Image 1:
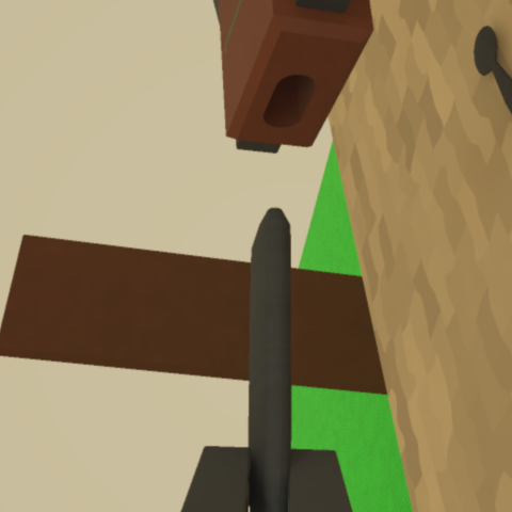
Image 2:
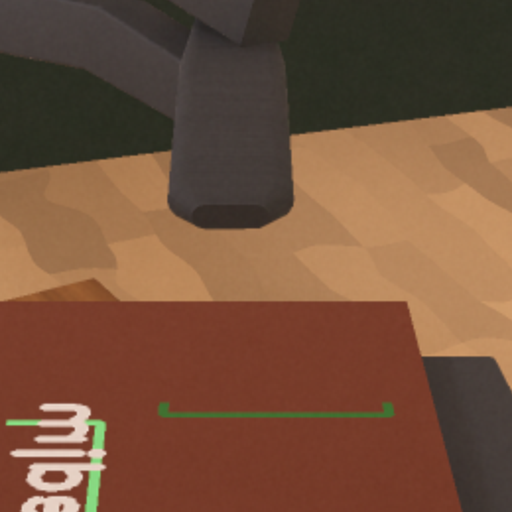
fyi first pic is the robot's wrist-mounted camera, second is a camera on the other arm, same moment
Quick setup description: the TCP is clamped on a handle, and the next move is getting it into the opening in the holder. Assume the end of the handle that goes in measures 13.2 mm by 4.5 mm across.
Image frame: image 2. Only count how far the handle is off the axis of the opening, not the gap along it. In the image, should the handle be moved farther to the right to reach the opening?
No

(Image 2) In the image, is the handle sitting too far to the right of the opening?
Yes

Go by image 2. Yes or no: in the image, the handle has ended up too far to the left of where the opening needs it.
No

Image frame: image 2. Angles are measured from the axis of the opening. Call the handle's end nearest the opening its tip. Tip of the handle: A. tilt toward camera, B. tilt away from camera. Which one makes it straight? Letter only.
A

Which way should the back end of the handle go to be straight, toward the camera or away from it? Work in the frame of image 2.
Away from the camera, by 4°.

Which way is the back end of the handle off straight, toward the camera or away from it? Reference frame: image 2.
Toward the camera, by 4°.

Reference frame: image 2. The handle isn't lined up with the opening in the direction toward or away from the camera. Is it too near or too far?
Too near

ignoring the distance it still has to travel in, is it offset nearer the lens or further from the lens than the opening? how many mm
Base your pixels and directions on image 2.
nearer the lens, 5.2 mm

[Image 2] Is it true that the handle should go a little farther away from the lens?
Yes
